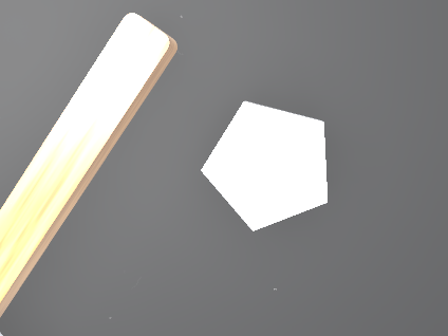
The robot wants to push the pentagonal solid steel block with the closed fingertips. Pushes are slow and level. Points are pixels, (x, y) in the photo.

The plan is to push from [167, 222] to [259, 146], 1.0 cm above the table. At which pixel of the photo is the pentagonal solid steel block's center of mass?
[269, 163]

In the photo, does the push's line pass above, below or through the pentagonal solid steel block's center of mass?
Above it

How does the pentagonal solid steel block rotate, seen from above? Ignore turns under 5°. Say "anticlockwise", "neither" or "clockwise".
clockwise
